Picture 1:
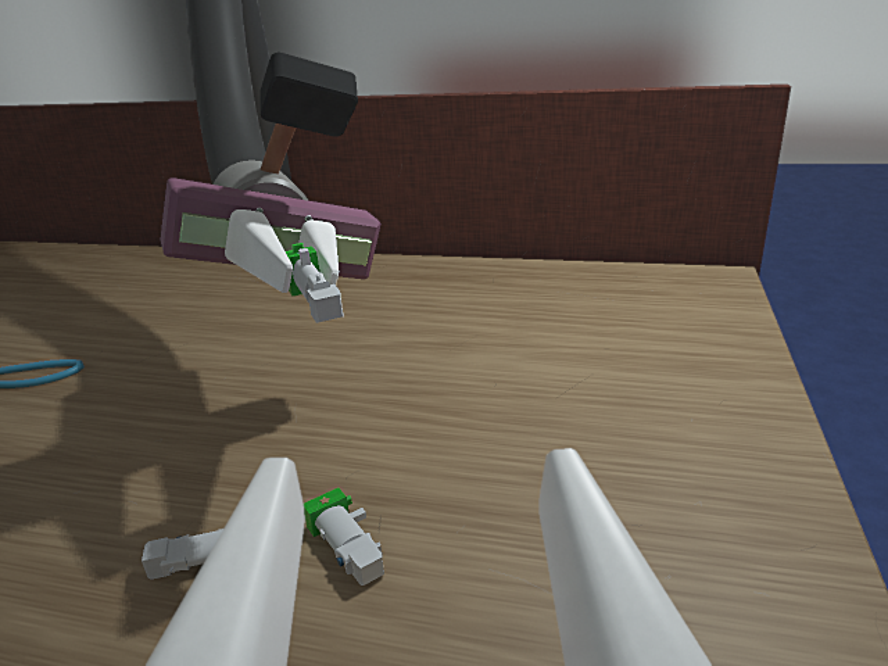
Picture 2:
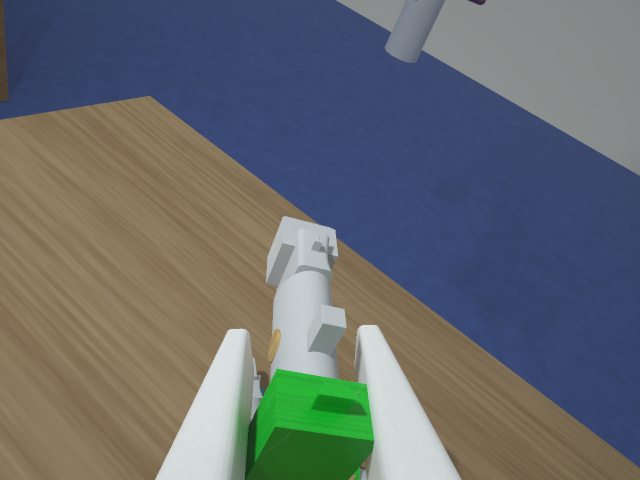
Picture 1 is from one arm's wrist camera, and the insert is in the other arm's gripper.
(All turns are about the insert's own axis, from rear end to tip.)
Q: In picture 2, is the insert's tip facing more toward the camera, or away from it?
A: away

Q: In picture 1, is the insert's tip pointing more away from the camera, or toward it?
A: toward

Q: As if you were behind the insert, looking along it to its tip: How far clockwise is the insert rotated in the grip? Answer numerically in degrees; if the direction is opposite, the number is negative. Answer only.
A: 19

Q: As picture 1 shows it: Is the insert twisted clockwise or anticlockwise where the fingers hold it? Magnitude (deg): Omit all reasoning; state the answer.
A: 19° anticlockwise

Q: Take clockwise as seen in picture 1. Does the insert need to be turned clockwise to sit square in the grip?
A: yes
